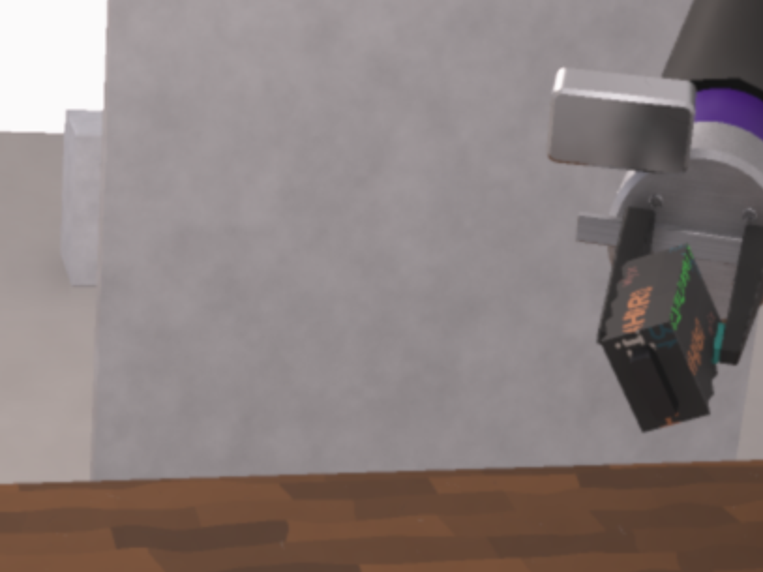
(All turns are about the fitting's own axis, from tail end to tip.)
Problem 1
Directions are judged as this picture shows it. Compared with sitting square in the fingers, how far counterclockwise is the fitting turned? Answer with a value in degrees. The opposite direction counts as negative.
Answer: 28

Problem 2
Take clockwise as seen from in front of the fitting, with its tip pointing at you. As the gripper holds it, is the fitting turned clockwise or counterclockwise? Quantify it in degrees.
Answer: Counterclockwise, 28°

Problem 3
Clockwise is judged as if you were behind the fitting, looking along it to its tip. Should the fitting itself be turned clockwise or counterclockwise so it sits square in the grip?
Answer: Counterclockwise

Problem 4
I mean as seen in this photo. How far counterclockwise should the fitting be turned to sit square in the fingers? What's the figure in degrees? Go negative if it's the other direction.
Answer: -28
